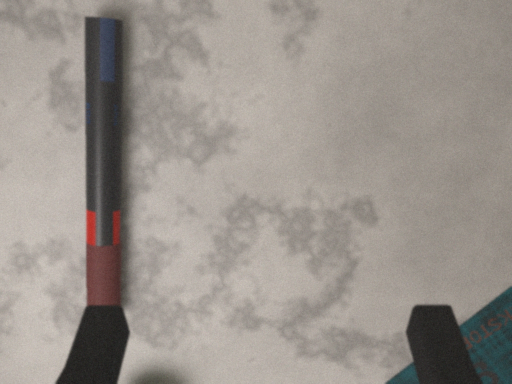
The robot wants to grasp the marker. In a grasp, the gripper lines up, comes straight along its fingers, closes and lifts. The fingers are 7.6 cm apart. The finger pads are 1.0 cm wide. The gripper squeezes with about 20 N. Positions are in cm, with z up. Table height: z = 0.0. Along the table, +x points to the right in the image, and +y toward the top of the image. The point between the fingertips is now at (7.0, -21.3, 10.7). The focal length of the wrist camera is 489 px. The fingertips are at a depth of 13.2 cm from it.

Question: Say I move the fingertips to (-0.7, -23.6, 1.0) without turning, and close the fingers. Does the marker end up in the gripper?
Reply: Yes

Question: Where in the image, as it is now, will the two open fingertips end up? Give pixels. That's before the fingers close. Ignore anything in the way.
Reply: (24, 262) and (182, 262)

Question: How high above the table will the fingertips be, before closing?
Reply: 1.0 cm
